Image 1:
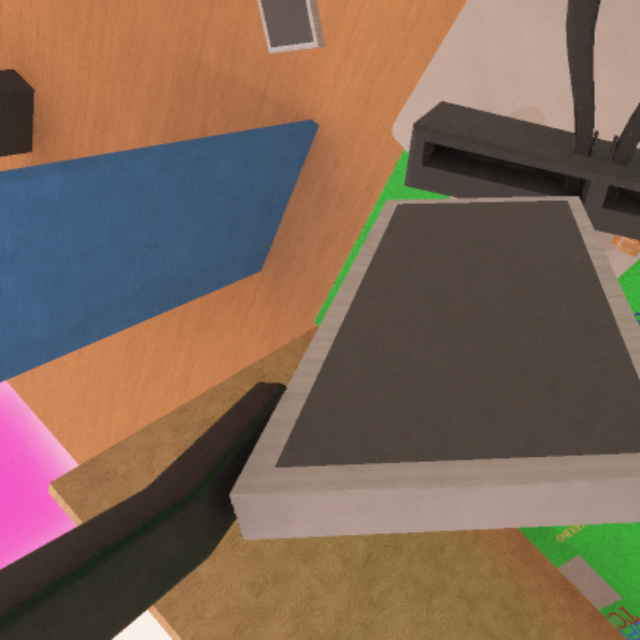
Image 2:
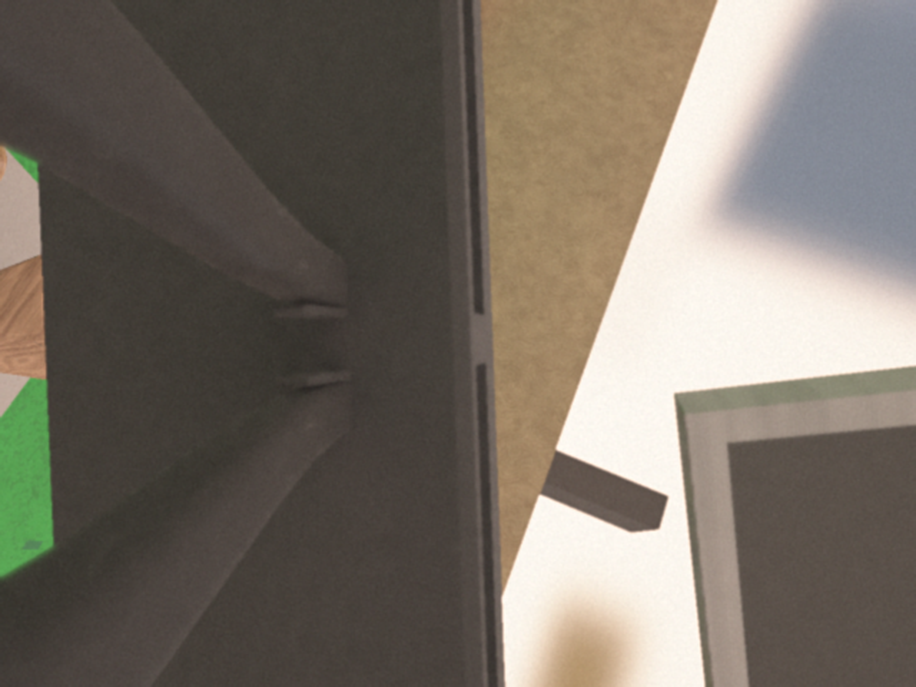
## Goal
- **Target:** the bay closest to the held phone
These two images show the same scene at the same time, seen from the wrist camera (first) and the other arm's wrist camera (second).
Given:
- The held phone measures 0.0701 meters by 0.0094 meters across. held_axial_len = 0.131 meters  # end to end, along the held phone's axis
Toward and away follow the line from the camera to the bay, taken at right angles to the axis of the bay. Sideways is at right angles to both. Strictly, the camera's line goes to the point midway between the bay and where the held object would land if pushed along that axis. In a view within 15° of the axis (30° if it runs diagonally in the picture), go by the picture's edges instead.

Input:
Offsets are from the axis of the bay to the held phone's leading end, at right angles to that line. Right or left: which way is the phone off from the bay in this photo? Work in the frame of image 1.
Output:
It's off to the left.

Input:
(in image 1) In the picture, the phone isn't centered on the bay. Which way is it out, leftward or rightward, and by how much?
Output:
Leftward, 4.3 mm

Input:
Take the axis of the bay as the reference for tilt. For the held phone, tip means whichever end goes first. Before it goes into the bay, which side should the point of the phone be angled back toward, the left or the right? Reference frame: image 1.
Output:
It should be angled back toward the right.

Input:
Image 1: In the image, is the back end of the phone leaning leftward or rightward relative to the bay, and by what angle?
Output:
Rightward, 6°

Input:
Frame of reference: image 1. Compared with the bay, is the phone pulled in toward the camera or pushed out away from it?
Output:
Pushed out

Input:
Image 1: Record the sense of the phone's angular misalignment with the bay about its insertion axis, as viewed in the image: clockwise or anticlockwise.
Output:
anticlockwise

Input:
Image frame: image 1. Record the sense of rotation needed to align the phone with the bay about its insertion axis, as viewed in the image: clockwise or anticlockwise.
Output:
clockwise
